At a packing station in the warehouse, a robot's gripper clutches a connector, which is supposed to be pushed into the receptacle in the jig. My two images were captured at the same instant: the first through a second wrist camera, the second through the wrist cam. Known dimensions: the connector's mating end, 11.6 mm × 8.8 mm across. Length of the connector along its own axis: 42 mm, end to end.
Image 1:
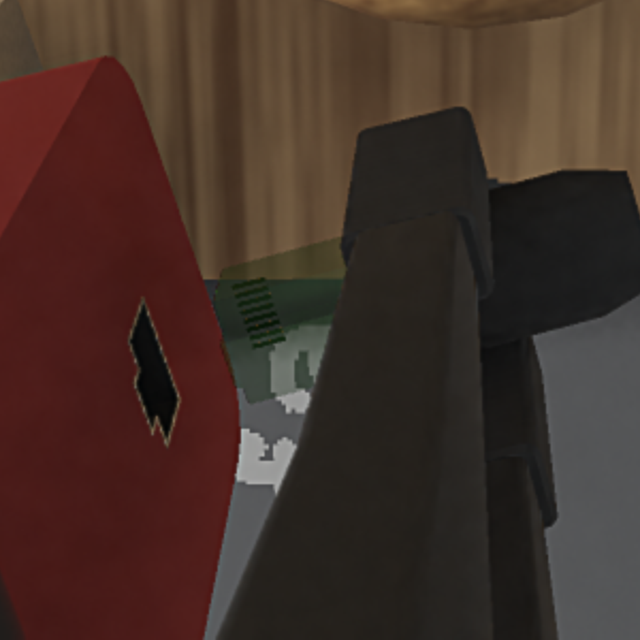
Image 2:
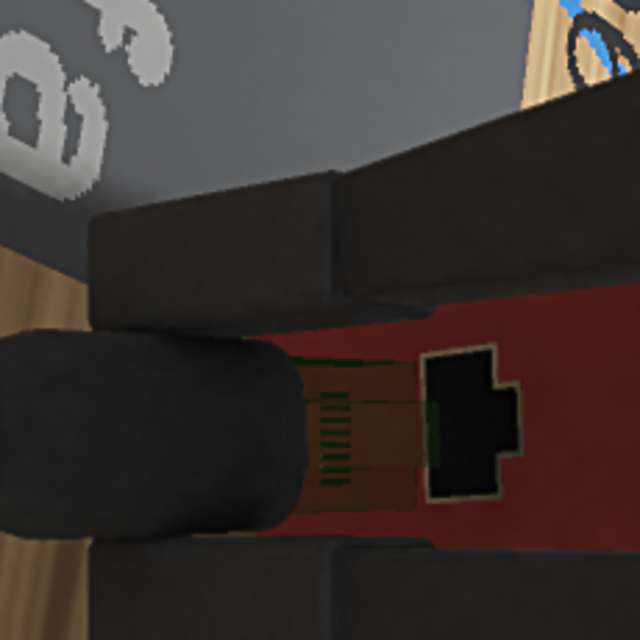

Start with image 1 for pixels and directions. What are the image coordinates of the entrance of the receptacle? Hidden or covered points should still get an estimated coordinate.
[154, 371]

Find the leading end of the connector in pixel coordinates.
[233, 336]

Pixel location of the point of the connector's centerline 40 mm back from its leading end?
[620, 232]

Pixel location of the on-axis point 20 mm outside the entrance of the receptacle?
[347, 325]

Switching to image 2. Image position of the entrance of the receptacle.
[460, 424]

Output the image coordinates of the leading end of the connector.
[385, 437]

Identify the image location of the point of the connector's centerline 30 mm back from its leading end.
[103, 435]

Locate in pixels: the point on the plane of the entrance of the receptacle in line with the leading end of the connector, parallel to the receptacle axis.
[451, 440]

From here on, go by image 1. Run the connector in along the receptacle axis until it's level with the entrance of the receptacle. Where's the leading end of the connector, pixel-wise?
[152, 355]

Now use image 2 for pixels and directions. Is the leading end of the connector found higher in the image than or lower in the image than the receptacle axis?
lower

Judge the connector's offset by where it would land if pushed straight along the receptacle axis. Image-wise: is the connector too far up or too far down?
Too far down

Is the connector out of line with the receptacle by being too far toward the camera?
No

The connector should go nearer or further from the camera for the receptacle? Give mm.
Nearer, 1 mm.

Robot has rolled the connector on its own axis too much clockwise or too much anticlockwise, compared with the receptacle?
clockwise

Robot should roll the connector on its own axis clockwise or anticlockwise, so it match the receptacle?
anticlockwise

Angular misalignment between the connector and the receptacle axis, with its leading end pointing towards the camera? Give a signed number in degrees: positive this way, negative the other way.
1

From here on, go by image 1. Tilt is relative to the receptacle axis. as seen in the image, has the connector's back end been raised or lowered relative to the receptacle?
it's been raised.

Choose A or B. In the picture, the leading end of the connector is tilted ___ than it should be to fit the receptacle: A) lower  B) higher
A
